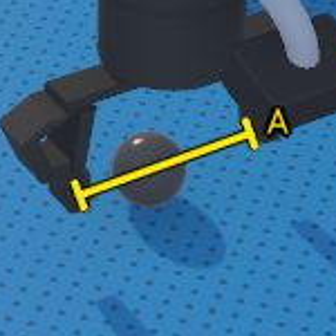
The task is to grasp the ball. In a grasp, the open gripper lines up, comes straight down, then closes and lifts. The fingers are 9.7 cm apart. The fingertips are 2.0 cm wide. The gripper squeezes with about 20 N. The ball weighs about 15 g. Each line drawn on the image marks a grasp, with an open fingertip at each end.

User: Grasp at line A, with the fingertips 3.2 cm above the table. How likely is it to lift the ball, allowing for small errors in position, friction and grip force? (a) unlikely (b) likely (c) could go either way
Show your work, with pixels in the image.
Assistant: Open fingertips: (79, 195) and (250, 133)
Way in: clear.
The fingers overlap it by 0.4 cm from their tips.
They meet a corner or a slope.
That's too steep for friction to hold.
Answer: a
